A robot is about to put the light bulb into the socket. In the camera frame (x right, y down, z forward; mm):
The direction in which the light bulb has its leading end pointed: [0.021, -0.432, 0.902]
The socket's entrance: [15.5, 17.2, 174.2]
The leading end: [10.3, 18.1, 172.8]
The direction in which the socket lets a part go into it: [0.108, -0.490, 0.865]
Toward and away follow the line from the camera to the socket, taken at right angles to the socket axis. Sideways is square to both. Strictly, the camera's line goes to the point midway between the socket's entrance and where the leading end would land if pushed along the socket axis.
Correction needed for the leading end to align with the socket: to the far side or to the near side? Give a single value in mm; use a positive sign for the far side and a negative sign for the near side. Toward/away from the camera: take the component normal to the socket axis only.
-0.2
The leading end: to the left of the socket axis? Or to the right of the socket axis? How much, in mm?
Left, 5.0 mm
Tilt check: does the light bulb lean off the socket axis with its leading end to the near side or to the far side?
Far side
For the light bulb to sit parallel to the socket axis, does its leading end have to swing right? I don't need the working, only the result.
Yes
